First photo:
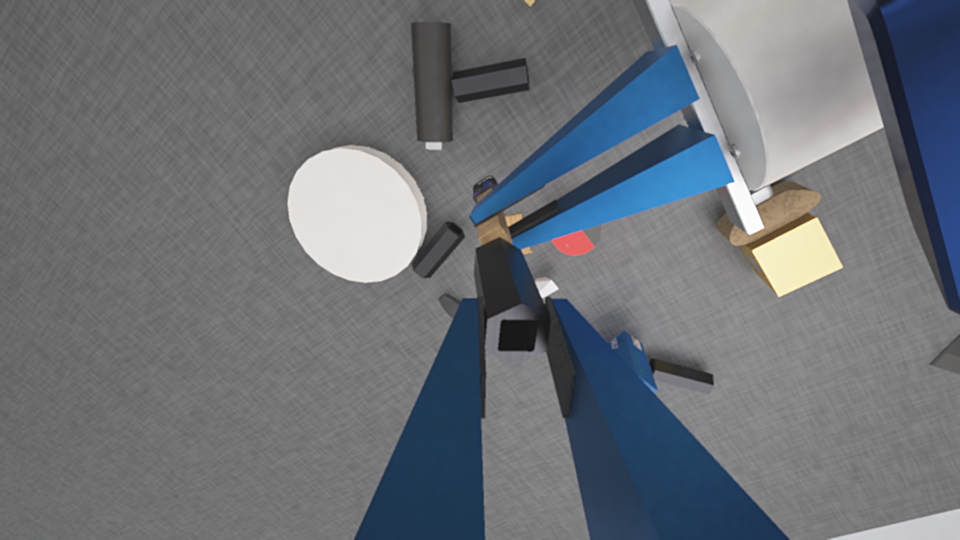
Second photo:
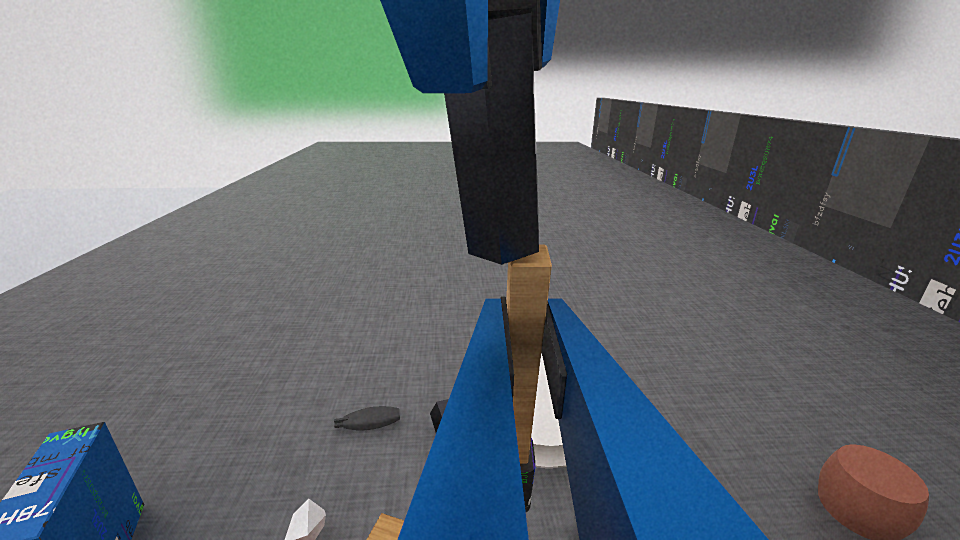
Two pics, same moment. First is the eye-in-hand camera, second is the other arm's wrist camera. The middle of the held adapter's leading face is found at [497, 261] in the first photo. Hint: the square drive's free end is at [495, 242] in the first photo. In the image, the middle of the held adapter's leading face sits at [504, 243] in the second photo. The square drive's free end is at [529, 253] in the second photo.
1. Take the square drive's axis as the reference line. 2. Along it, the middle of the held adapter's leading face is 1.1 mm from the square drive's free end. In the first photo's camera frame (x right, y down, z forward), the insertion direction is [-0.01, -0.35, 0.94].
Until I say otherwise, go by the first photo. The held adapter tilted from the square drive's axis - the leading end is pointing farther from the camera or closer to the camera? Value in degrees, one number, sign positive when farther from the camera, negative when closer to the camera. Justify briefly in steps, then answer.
If it were straight, the held adapter would be seen about 19° from end-on
It's seen about 25° from end-on
Its tail end leans 25 - 19 = 6° farther from the camera, so its leading end points closer to the camera
Answer: -6
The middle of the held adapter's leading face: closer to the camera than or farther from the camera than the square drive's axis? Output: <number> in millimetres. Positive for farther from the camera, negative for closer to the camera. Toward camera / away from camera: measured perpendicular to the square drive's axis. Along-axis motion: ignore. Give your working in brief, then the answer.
The first photo: leading end at [497, 261], square drive at [495, 242]
The second photo: leading end at [504, 243], square drive at [529, 253]
Let g be the gap along the axis, d the offset away from the first photo's camera, and s the offset to the right in the first photo
s ≈ -0.4 mm
In the first photo it looks 6.7 mm out along the axis: 0.29 g + 0.96 d = 6.7
In the second photo it looks 2.1 mm out along the axis: 0.84 g + 0.15 d - 0.52 s = 2.1
Solving: g = 1.1 mm, d = 6.7 mm
Answer: 6.7
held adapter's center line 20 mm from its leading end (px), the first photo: [504, 286]
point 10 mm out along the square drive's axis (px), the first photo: [497, 251]
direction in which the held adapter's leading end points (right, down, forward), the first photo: [-0.07, -0.43, 0.90]
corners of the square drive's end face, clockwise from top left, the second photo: [511, 244], [545, 244], [549, 263], [513, 263]
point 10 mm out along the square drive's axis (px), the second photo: [532, 216]
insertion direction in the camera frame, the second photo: [0.00, 0.82, 0.57]
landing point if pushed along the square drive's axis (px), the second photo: [504, 246]
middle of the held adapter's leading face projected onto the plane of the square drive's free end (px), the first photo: [497, 260]
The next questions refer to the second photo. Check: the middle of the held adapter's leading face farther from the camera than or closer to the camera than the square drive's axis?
farther
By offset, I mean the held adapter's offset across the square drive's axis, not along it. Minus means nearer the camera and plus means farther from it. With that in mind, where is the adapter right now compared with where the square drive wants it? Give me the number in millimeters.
+2.5 mm
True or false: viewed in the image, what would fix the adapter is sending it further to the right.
True
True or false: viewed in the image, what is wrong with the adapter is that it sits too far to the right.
False
